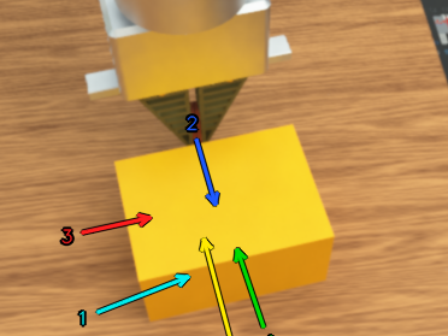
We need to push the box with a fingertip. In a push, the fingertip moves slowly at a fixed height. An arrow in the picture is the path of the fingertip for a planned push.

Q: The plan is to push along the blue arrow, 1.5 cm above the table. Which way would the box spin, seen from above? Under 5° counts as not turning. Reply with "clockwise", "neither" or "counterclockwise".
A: neither
